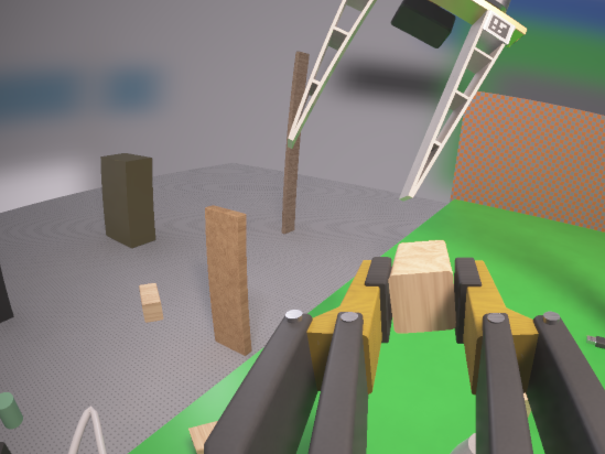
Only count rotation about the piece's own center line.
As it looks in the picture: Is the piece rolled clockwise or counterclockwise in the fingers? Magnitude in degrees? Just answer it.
5° counterclockwise
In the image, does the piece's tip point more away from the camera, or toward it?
Away
